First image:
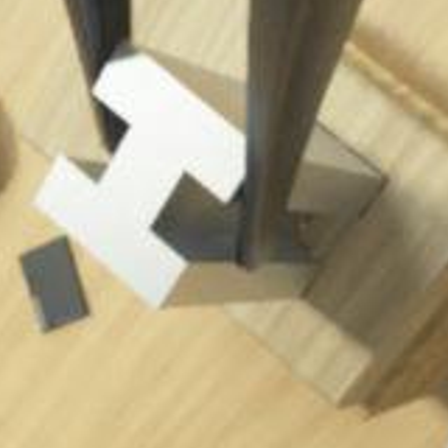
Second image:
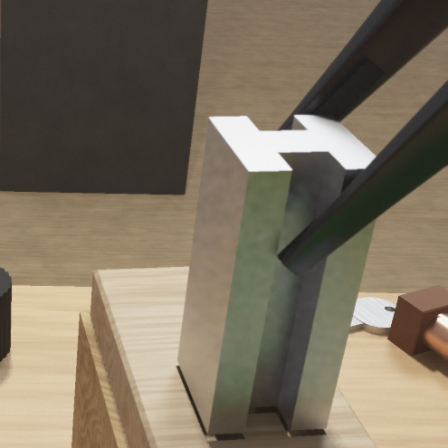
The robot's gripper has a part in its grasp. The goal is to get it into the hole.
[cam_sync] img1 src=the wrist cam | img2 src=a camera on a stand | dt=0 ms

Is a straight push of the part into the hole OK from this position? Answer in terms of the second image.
Yes. It's lined up and straight, so guide it straight in.
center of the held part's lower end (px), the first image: [289, 198]
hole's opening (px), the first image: [292, 198]
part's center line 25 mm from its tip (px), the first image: [235, 191]
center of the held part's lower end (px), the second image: [248, 392]
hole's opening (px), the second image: [247, 398]
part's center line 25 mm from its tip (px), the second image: [265, 294]
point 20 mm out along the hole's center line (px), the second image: [261, 321]
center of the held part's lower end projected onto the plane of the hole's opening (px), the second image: [247, 398]
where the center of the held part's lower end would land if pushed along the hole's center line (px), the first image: [292, 199]
